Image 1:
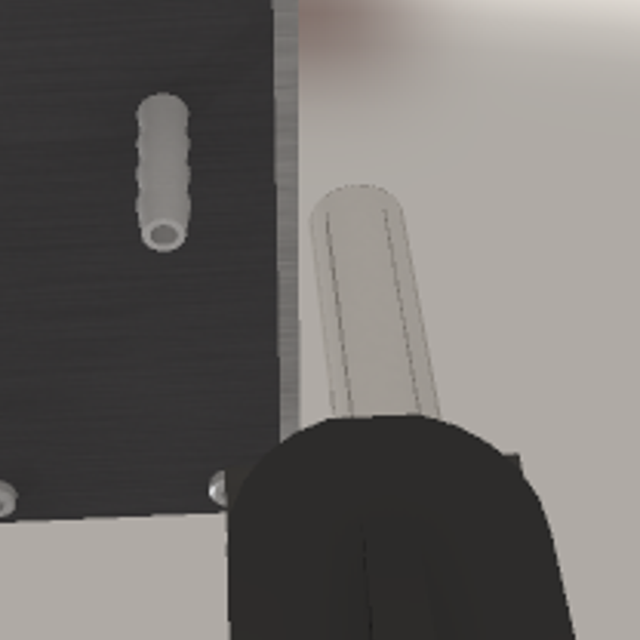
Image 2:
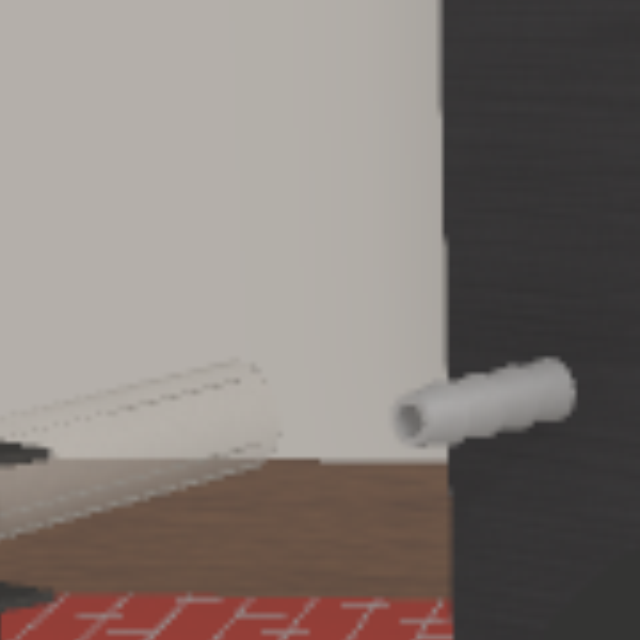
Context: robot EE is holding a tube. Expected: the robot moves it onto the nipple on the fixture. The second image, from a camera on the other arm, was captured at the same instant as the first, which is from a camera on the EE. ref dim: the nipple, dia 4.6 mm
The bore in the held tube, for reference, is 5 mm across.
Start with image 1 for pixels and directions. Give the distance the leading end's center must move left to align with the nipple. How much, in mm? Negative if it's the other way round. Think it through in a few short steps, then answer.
Leading end at (355, 219), nipple at (163, 235)
Gap along the axis ≈ 0.3 mm
Pushed straight on, it lands at (355, 217)
Its miss has a component of 192.5 px right
Scale that way ≈ 12.21 px/mm
Offset = 192.5 / 12.21 = 15.8 mm
=> 15.8

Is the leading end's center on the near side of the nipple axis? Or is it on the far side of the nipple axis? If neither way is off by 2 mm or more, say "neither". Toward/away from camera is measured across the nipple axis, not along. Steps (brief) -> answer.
Image 1: leading end at (355, 219), nipple at (163, 235)
Image 2: leading end at (243, 413), nipple at (410, 421)
Let g be the gap along the axis, d the offset away from image 1's camera, and s the offset to the right in image 1
s ≈ 15.8 mm
In image 1 it looks -1.2 mm out along the axis: 0.68 g + 0.73 d - 0.06 s = -1.2
In image 2 it looks -3.0 mm across the axis (down is positive): -0.97 d - 0.22 s = -3.0
Solving: g = 0.2 mm, d = -0.5 mm
=> neither
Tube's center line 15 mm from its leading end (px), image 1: (375, 348)
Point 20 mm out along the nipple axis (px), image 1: (165, 420)
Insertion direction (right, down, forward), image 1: [-0.02, -0.71, 0.71]
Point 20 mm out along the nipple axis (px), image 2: (212, 465)
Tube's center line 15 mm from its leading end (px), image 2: (95, 452)
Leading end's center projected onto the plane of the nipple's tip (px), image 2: (246, 413)

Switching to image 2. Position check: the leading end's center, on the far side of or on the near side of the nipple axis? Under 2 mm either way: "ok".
Far side

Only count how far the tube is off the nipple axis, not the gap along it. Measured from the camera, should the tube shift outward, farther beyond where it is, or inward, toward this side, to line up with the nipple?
Inward
